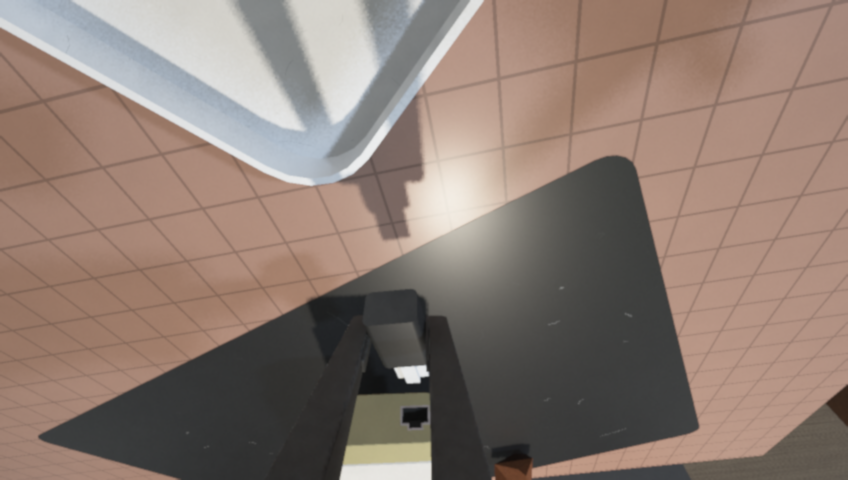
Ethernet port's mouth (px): (415, 415)
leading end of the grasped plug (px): (413, 368)
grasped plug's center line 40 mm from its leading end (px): (393, 314)
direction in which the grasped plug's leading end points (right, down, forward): [0.14, 0.69, 0.71]
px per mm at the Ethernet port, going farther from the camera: 2.2
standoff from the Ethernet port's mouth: 41.7 mm
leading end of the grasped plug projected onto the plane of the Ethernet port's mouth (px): (417, 415)
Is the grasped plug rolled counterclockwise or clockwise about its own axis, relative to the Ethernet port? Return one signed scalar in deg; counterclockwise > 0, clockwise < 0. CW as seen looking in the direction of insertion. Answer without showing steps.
-2
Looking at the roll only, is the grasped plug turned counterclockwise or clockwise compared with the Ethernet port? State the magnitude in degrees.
clockwise, 2 degrees
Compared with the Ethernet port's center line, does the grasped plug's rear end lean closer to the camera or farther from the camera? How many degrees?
closer, 5 degrees
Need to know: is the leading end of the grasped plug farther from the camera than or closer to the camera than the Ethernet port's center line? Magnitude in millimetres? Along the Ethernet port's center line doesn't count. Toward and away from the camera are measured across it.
closer, 0.3 mm
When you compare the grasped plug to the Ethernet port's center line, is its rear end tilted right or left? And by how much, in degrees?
left, 7 degrees
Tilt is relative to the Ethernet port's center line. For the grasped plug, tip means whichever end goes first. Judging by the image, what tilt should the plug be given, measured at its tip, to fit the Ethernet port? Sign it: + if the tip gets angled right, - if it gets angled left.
-7°
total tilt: 9 degrees
